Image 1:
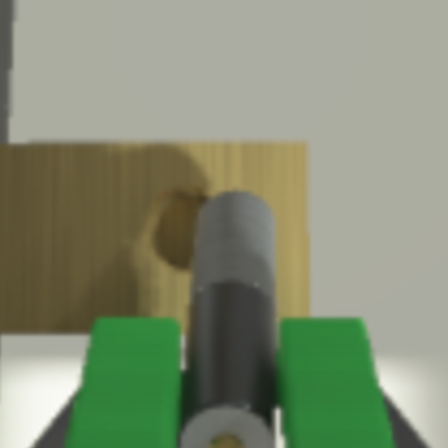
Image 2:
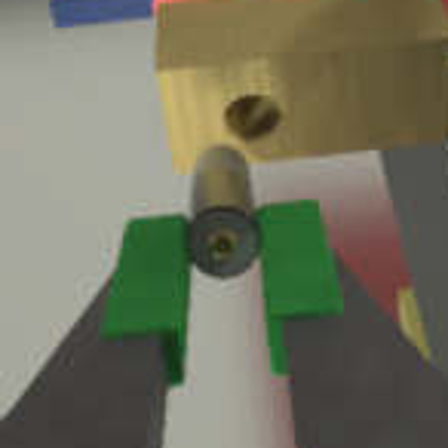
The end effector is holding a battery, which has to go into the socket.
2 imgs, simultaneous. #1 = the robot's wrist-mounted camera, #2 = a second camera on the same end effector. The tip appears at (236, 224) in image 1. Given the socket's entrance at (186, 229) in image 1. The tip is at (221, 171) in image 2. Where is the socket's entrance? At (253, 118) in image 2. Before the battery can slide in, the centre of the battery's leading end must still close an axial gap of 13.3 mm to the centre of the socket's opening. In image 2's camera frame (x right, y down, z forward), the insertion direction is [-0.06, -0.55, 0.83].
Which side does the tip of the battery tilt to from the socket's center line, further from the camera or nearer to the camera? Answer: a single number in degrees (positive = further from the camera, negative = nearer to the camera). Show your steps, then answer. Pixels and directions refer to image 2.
If it were straight, the battery would be seen about 44° from end-on
It's seen about 13° from end-on
Its rear end leans 44 - 13 = 31° nearer to the camera, so its tip points further from the camera
Answer: 31
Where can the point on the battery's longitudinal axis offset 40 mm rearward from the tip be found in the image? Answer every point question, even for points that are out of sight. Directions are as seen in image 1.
(227, 420)
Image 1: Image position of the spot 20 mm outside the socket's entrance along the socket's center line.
(180, 226)
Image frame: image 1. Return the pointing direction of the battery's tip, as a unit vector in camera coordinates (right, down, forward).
[0.02, -0.36, 0.93]
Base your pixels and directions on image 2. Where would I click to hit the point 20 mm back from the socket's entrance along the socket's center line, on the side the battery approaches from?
(261, 191)
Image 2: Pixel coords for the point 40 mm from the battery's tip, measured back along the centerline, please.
(222, 234)
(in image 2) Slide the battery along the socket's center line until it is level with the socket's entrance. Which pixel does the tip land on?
(217, 124)
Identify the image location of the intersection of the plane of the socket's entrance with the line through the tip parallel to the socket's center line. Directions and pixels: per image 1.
(236, 226)
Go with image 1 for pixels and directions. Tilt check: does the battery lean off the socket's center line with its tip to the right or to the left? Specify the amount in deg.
right, 1°
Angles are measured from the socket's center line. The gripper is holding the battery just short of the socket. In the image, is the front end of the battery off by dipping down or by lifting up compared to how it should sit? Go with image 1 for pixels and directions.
up
